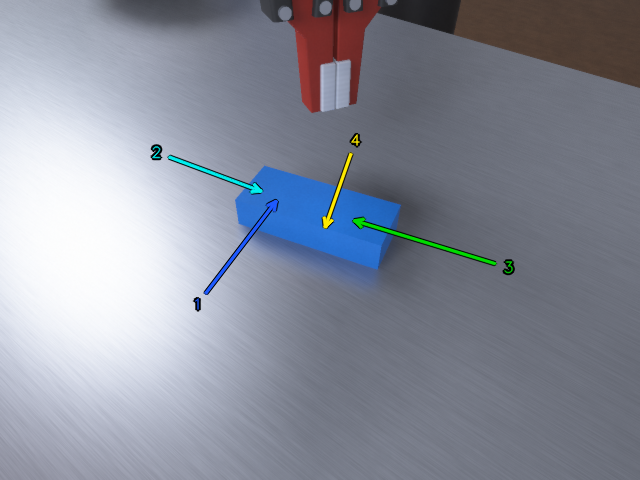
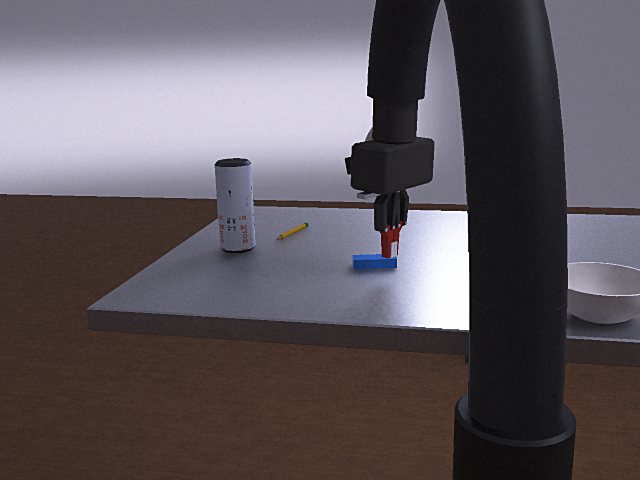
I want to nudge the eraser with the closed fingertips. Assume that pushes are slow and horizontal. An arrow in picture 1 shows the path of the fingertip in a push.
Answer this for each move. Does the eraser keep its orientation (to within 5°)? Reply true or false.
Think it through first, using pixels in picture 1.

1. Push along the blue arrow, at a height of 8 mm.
Center of mass: [317, 214]
Path: [206, 292] to [276, 201]
Looking along the push, its line passes 18 mm left of the center of mass.
Pushing on the left turns it clockwise.
Answer: false
